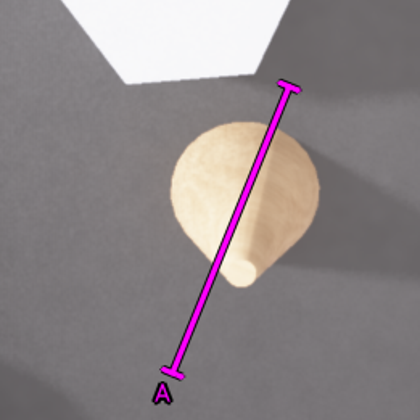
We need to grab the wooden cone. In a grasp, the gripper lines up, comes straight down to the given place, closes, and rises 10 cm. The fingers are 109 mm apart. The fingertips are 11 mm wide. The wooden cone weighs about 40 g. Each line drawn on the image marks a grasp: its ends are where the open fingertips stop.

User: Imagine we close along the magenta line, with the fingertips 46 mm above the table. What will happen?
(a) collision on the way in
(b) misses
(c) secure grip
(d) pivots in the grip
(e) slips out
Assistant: c
